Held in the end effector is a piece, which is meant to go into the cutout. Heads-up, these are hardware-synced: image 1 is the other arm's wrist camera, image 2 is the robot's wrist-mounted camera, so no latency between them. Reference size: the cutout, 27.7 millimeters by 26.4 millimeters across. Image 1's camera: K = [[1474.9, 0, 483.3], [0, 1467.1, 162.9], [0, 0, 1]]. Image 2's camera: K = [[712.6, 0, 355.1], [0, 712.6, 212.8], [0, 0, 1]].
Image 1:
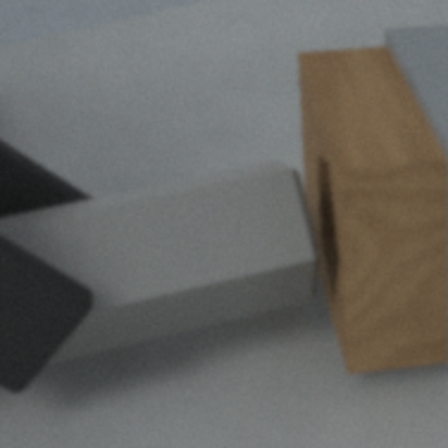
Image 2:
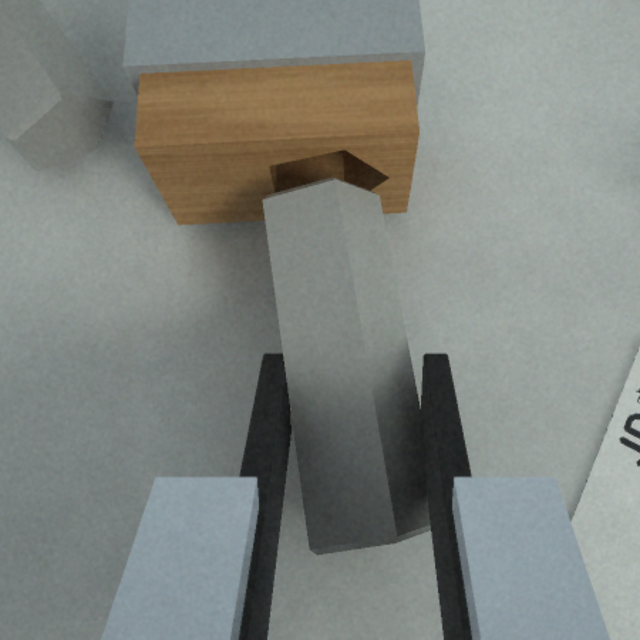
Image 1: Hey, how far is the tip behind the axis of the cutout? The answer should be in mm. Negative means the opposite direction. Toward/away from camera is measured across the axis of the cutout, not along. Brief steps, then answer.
Image 1: tip at (303, 223), cutout at (327, 223)
Image 2: tip at (316, 199), cutout at (325, 181)
Let g be the gap along the axis, d the offset away from image 1's camera, and s the offset downward in image 1
s ≈ -0.4 mm
In image 1 it looks 4.4 mm out along the axis: 0.99 g + 0.11 d = 4.4
In image 2 it looks -2.2 mm across the axis (right is positive): -0.89 d + 0.46 s = -2.2
Solving: g = 4.2 mm, d = 2.3 mm
Final answer: +2.3

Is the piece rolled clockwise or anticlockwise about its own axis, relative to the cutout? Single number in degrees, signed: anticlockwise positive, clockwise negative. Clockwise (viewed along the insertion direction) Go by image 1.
0

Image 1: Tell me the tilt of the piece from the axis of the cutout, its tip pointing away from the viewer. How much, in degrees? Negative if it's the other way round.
+3
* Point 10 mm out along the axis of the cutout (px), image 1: (271, 228)
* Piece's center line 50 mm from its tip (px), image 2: (353, 430)
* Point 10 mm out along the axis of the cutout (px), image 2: (327, 221)
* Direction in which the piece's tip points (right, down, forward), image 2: [-0.17, -0.93, 0.33]
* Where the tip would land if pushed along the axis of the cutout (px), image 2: (315, 183)
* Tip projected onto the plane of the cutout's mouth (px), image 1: (326, 221)

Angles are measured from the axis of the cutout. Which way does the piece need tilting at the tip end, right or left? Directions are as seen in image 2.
Right

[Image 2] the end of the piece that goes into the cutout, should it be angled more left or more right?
right
